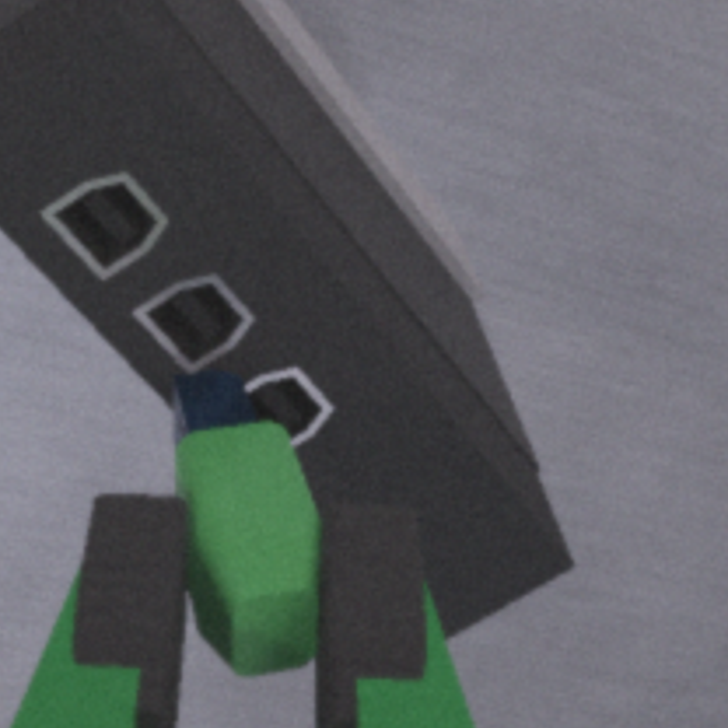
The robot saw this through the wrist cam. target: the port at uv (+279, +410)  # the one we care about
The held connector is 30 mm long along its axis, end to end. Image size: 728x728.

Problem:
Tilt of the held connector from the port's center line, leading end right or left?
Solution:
Left

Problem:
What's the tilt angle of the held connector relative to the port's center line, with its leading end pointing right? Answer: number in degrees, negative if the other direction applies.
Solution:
-8

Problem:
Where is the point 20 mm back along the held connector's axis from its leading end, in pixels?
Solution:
(248, 540)

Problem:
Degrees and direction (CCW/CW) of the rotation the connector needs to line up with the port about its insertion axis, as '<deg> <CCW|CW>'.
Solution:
36 CCW

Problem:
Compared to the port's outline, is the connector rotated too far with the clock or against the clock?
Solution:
with

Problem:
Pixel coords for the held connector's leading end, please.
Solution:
(206, 401)

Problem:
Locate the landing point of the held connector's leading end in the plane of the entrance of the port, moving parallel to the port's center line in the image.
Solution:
(205, 376)

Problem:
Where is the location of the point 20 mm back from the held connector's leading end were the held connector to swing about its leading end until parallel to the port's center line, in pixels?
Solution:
(217, 552)

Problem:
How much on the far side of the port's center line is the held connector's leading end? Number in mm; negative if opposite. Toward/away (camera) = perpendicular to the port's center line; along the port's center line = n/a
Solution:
-5.9

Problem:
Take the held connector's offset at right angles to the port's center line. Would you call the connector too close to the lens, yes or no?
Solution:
Yes
